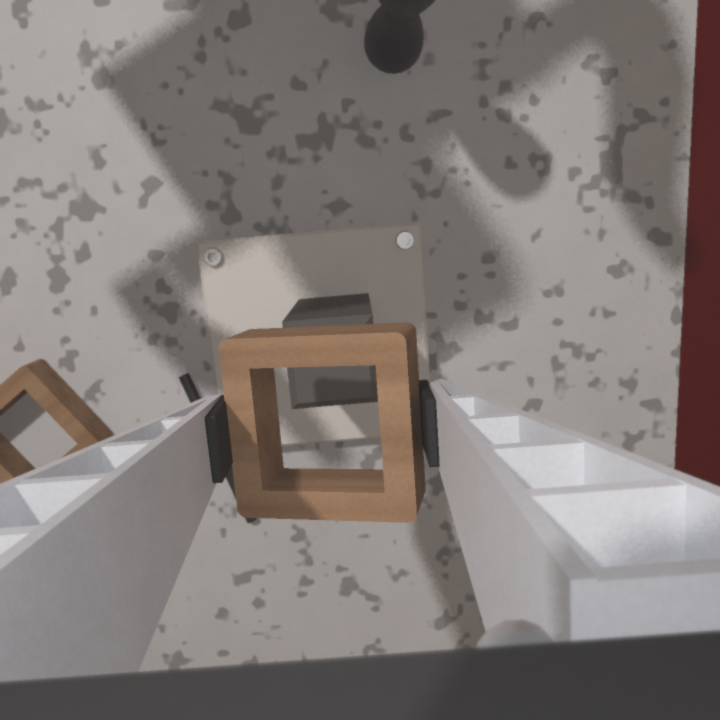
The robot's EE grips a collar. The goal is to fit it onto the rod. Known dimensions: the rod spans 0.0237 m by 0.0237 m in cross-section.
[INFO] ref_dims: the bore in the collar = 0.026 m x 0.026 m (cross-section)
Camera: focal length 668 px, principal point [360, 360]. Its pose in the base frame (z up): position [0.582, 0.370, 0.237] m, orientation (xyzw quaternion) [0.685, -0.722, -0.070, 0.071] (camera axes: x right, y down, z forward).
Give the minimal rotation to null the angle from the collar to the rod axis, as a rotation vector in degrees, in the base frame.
[14, 0, 0]
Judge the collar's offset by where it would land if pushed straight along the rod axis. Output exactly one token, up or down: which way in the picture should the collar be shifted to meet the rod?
up
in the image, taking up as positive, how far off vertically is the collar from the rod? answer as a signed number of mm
-4.6 mm
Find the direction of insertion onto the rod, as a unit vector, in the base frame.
[0.00, 0.00, -1.00]
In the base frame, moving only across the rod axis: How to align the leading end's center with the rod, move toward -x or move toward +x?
+x
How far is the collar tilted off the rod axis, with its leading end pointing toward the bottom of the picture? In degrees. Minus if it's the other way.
0
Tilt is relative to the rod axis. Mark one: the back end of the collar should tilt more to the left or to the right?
right
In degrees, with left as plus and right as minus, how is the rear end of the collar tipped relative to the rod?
+14°
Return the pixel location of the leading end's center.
[334, 412]
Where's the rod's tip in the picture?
[331, 363]
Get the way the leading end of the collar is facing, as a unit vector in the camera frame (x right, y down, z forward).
[0.23, -0.20, 0.95]
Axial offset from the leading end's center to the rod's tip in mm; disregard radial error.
Hard to tell from nearly end-on: probably 17 to 35 mm. A side view would settle it.
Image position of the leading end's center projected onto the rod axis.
[326, 392]
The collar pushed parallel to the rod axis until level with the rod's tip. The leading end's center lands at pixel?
[337, 380]
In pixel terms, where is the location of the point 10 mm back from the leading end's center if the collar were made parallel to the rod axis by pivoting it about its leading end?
[332, 425]
